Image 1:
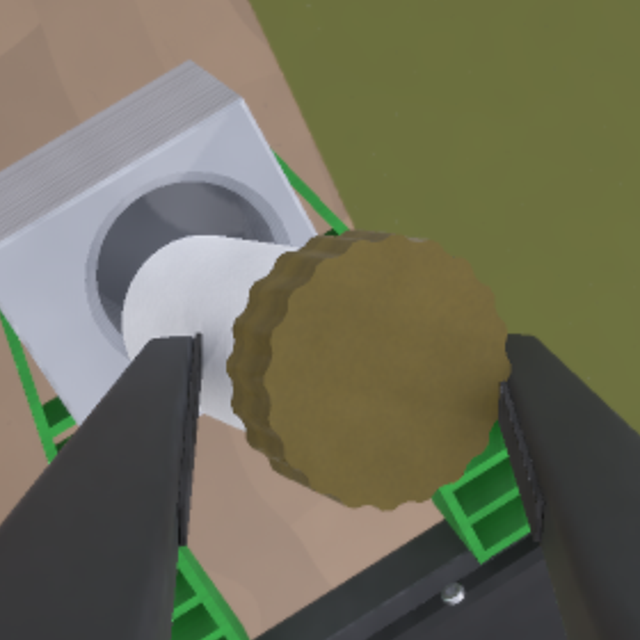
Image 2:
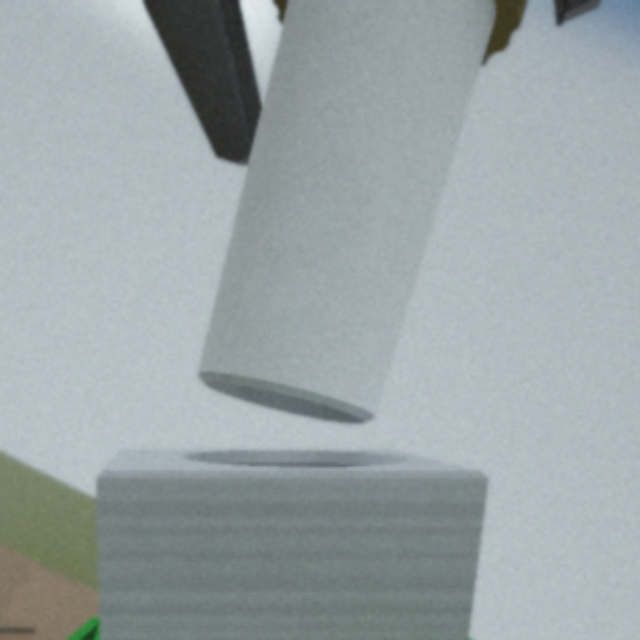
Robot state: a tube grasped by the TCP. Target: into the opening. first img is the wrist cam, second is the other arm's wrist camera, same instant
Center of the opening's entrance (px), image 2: (292, 457)
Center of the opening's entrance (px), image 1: (191, 275)
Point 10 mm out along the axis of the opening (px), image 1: (204, 293)
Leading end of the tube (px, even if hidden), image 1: (201, 319)
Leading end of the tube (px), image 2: (283, 403)
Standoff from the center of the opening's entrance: 8.0 mm
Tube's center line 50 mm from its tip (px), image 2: (387, 21)
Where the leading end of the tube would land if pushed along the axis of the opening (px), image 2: (280, 459)
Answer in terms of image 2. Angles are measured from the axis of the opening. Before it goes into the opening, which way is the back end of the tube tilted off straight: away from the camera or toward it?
The back end is tilted 7° away from the camera.
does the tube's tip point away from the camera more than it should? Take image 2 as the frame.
no
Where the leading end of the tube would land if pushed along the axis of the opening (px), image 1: (191, 304)
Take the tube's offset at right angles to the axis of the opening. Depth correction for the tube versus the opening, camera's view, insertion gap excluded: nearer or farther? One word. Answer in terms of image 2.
farther
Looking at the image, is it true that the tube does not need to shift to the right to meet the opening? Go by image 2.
No
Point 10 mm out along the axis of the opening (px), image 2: (295, 389)
